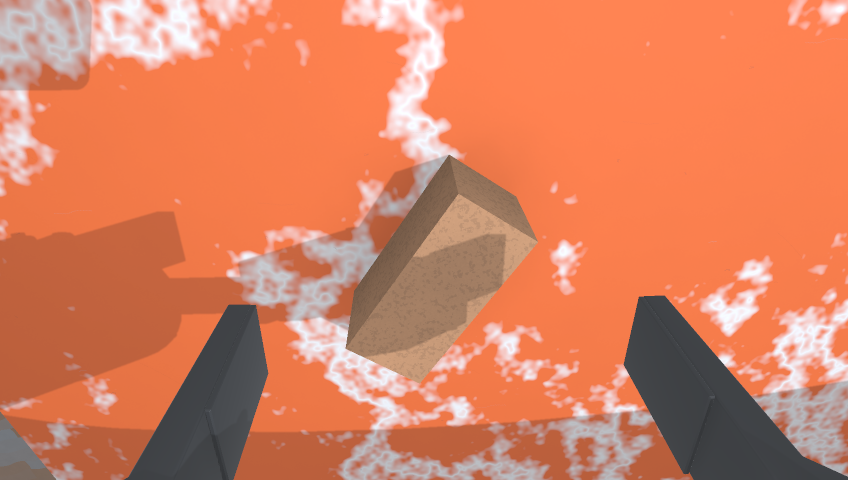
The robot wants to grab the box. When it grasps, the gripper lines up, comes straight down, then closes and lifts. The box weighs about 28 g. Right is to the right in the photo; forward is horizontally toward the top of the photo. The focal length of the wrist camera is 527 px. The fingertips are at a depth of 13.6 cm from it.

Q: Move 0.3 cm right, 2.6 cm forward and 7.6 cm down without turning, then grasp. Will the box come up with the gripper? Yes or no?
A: No

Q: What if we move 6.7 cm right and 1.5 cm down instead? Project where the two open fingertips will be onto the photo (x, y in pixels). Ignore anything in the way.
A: (513, 300) and (838, 293)

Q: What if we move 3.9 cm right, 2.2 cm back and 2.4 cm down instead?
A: (416, 343) and (710, 336)
